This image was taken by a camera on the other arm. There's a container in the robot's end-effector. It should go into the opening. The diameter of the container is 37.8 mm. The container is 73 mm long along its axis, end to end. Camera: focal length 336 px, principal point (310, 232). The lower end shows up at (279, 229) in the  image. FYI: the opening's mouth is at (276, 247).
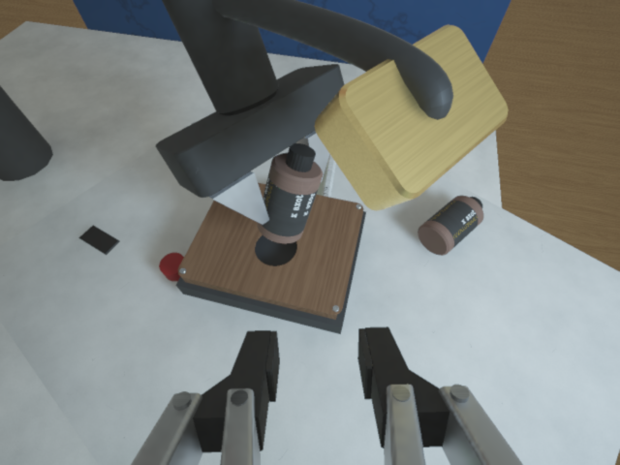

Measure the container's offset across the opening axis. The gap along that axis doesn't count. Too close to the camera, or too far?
Too close.

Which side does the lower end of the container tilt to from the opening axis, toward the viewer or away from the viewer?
toward

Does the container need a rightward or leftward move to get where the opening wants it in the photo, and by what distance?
Leftward, 5.5 mm

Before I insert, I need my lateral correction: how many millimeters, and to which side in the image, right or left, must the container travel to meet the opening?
5.5 mm, left

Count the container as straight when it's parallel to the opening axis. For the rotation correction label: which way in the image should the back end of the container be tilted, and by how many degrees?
Left, 19°

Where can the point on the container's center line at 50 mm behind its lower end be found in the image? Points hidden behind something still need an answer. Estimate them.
(294, 177)

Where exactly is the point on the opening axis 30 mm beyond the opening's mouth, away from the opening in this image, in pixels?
(272, 229)

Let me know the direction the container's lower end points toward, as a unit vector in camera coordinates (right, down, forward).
[-0.28, 0.74, 0.61]

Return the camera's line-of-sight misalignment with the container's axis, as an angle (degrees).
51°

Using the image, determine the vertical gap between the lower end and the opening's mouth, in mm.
41.3 mm

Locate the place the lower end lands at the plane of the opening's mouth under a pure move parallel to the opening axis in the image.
(283, 253)

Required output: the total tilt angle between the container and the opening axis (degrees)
24°
